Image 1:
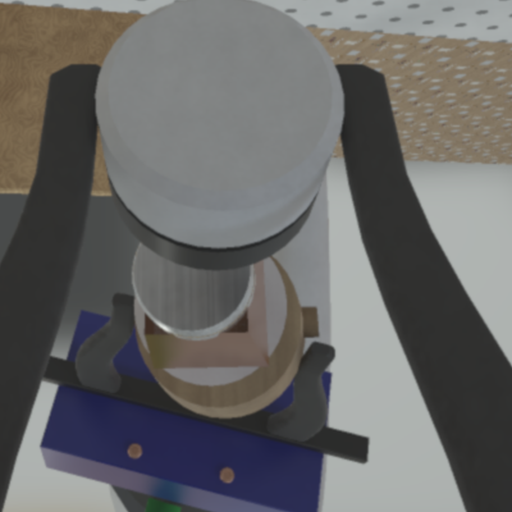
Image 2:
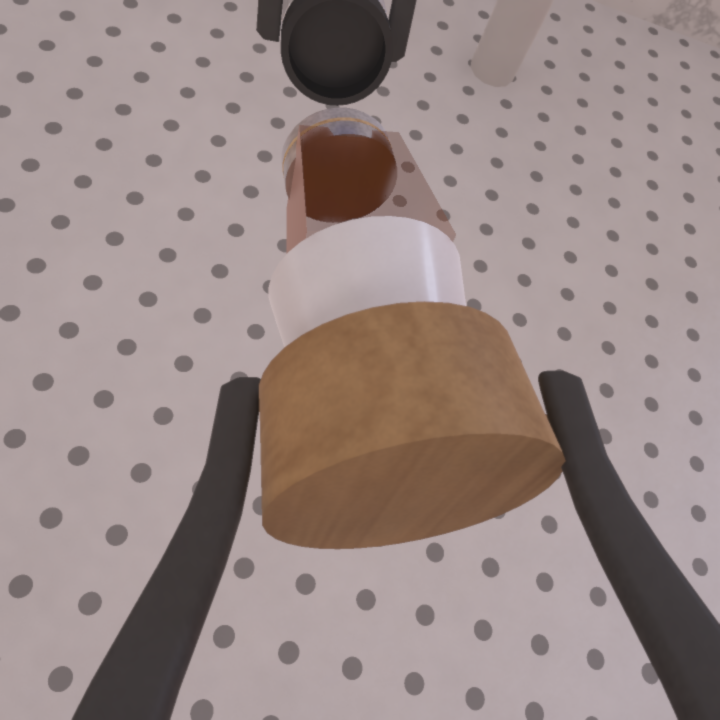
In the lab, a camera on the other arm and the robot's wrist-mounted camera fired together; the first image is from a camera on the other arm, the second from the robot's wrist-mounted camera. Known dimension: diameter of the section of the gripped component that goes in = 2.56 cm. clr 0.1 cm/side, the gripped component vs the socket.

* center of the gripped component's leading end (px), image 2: (335, 153)
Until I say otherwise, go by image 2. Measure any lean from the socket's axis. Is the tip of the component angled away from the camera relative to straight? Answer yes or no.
no
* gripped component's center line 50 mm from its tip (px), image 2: (374, 327)
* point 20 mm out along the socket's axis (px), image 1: (209, 216)
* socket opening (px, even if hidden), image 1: (213, 167)
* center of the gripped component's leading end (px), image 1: (191, 269)
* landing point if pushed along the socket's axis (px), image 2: (327, 52)
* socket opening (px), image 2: (337, 52)
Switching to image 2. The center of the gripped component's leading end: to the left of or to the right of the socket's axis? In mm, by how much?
left, 2.7 mm
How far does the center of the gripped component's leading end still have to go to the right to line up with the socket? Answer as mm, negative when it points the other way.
+2.7
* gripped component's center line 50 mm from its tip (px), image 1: (213, 309)
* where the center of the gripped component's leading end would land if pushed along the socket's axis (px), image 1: (196, 164)
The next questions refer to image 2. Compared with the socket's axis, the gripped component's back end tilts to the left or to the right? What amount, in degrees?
right, 5.5 deg
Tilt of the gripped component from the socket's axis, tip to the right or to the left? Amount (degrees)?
left, 5.5 deg
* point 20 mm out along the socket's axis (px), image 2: (340, 87)
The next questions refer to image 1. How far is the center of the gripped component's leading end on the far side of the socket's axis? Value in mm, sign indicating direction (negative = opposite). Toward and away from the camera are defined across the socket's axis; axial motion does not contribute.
+0.4
